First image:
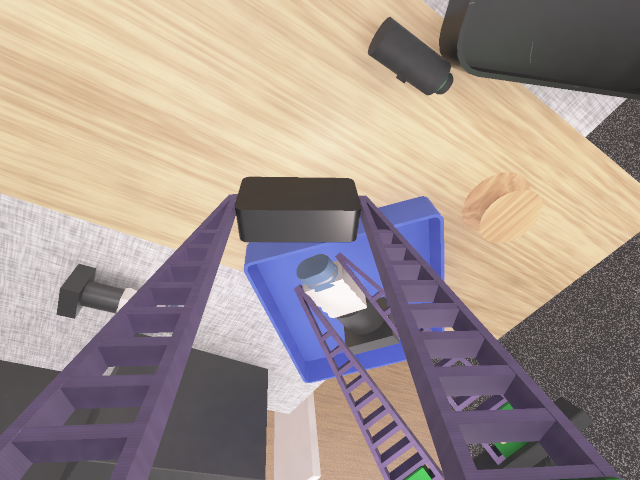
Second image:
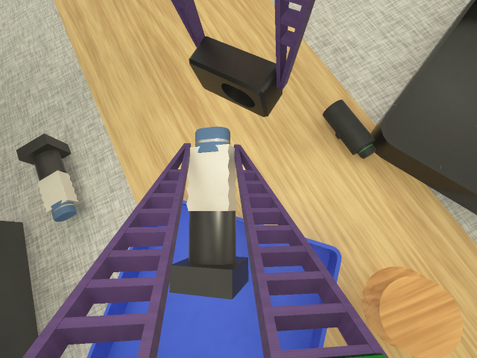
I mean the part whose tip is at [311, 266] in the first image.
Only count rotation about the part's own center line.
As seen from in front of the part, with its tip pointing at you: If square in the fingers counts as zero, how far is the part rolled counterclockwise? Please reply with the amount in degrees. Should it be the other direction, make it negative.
-23
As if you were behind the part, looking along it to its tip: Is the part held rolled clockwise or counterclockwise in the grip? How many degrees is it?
23 deg counterclockwise
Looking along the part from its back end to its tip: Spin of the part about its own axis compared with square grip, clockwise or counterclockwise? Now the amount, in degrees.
23 deg counterclockwise
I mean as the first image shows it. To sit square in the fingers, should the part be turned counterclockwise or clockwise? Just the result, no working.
Counterclockwise
